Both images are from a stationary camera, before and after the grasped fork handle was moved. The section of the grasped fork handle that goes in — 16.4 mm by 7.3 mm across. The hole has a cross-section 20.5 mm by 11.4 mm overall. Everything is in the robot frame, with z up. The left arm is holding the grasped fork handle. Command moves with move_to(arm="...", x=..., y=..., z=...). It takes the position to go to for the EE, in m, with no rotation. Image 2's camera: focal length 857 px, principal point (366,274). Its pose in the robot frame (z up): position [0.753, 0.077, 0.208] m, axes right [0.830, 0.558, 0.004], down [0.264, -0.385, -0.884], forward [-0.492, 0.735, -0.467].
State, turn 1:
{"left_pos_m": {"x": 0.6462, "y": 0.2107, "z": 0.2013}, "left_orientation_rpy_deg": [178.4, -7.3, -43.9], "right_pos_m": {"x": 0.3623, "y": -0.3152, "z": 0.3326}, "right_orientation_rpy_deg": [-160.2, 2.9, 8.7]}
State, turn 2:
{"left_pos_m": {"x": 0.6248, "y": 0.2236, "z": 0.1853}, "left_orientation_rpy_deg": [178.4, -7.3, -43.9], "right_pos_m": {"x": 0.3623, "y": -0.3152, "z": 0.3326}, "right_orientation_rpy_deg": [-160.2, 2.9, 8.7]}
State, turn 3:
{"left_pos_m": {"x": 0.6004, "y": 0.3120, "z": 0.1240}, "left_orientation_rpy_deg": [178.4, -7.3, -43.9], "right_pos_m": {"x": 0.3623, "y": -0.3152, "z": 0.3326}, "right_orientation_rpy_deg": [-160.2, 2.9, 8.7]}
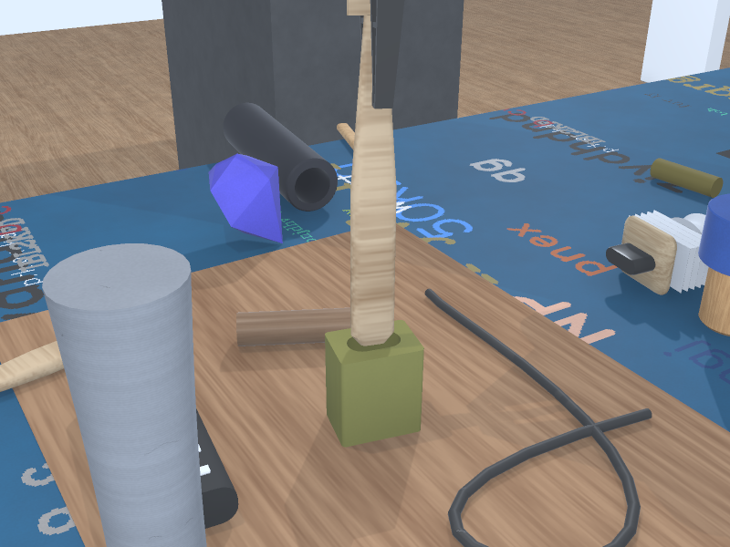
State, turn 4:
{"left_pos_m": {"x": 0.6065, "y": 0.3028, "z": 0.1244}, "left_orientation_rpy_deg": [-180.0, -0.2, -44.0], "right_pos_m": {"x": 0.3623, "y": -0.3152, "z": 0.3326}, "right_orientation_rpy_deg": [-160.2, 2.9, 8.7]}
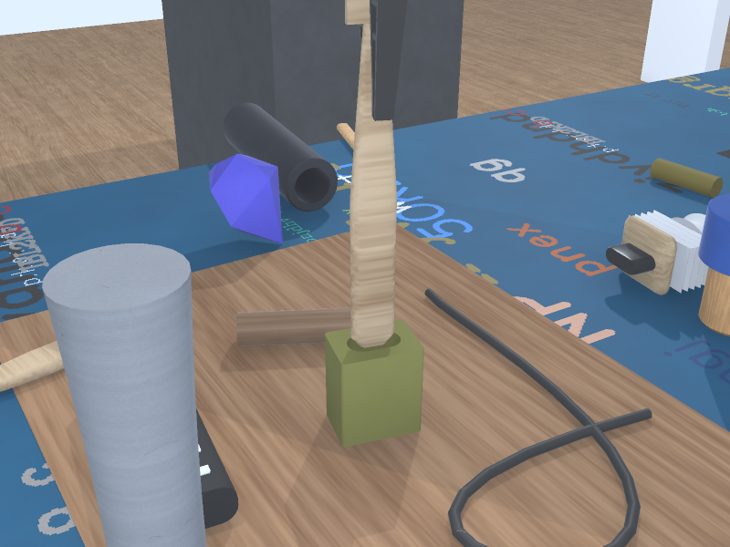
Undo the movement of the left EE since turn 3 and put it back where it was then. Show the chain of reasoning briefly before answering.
Now at {"x": 0.6065, "y": 0.3028, "z": 0.1244}
Move by {"x": -0.0061, "y": 0.0092, "z": -0.0004}
x: 0.6065 - 0.0061 = 0.6004
y: 0.3028 + 0.0092 = 0.3120
z: 0.1244 - 0.0004 = 0.1240
Answer: move_to(arm="left", x=0.6004, y=0.3120, z=0.1240)
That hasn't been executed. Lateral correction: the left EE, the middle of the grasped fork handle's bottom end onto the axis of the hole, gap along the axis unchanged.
move_to(arm="left", x=0.6061, y=0.3045, z=0.1244)
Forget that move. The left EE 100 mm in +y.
move_to(arm="left", x=0.6065, y=0.4028, z=0.1244)
